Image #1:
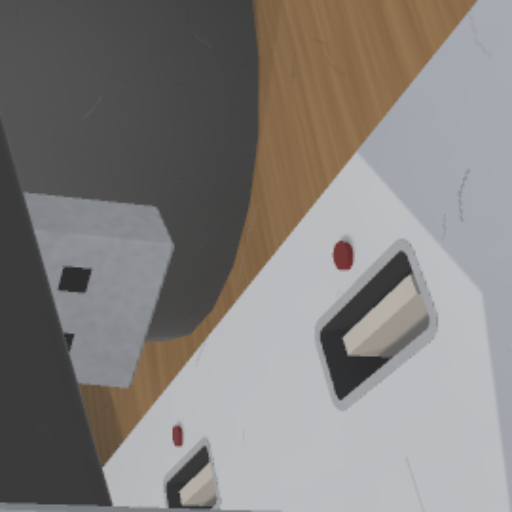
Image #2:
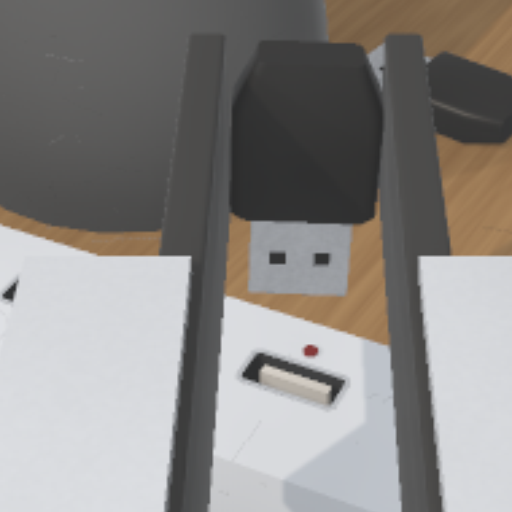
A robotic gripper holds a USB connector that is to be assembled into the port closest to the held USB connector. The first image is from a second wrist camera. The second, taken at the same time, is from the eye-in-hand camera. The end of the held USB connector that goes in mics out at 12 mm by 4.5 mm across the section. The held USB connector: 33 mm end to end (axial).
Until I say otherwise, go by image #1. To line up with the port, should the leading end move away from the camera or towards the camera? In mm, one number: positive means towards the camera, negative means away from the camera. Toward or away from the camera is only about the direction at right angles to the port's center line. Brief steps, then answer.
Image #1: leading end at (144, 298), port at (369, 328)
Image #2: leading end at (297, 283), port at (293, 378)
Let g be the gap along the axis, d the offset away from image #1's camera, and s the offset downward in image #1
s ≈ -1.3 mm
In image #1 it looks 13.3 mm out along the axis: 0.87 g + 0.49 d = 13.3
In image #2 it looks 0.6 mm across the axis (right is positive): -0.62 d - 0.78 s = 0.6
Solving: g = 14.9 mm, d = 0.7 mm
So: 0.7

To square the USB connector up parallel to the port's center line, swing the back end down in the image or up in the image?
Down

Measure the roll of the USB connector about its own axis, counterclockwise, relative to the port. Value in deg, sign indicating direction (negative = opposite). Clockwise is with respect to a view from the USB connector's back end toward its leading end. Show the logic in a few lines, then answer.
Across its leading end, its midline runs from (123, 367) to (167, 224)
Matched to the port, that would run from (118, 336) to (175, 255)
So it's rolled about 25° counterclockwise
So: 25

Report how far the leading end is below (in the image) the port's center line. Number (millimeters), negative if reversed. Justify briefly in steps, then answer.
Leading end at (144, 298), port at (369, 328)
Gap along the axis ≈ 14.9 mm
Pushed straight in, it lands at (362, 309)
Its miss has a component of 19.5 px up in the image
Scale that way ≈ 15.42 px/mm
Offset = 19.5 / 15.42 = 1.3 mm
So: -1.3

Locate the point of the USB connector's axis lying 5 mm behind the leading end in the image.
(70, 291)

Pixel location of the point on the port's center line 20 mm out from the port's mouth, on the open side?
(71, 314)

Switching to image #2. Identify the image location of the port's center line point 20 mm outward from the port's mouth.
(292, 258)

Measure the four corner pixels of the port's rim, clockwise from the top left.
(257, 351), (346, 380), (330, 407), (239, 377)

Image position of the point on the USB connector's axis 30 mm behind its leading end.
(310, 73)

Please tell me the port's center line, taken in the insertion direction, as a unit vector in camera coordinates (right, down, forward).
[0.00, 0.82, 0.57]

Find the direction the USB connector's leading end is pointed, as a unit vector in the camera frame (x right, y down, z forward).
[-0.05, 0.84, 0.55]

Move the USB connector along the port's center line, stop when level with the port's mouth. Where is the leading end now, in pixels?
(297, 371)

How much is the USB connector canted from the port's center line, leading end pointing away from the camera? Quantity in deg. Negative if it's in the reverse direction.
-1
